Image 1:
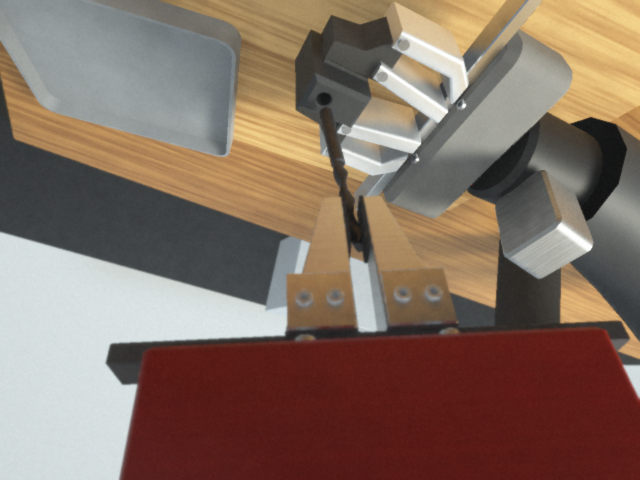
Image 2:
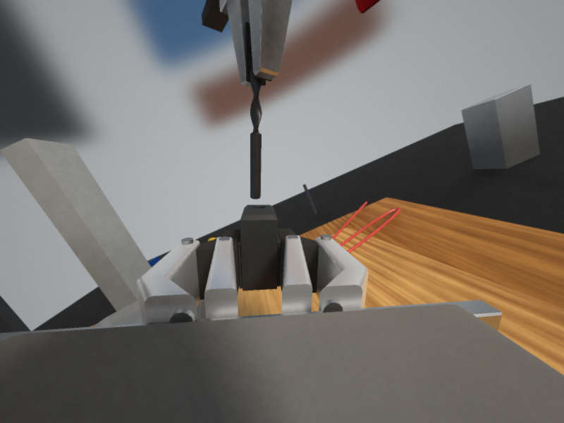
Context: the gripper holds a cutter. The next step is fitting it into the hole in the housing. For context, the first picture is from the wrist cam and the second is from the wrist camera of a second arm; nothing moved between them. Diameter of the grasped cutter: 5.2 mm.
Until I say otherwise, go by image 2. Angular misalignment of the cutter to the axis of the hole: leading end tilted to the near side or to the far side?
far side
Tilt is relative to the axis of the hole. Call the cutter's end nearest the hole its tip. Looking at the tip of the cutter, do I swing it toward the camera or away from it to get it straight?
Toward
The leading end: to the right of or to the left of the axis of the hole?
left
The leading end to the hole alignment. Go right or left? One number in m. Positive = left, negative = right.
-0.0018
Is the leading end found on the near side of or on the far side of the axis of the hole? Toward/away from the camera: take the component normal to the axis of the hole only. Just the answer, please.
near side
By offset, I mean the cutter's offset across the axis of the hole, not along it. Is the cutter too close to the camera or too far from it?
Too close
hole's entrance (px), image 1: (323, 99)
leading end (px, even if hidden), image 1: (325, 112)
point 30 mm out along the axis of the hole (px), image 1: (328, 149)
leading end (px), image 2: (255, 198)
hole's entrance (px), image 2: (259, 206)
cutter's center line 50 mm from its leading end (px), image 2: (256, 84)
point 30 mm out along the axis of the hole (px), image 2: (258, 146)
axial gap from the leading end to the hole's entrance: 0.0049 m
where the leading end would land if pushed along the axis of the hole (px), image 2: (255, 207)
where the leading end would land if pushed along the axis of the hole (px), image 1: (324, 104)
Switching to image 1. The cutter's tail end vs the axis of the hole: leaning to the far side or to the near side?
far side
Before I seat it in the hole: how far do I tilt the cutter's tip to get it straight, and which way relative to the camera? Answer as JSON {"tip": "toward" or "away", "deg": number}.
{"tip": "away", "deg": 2}
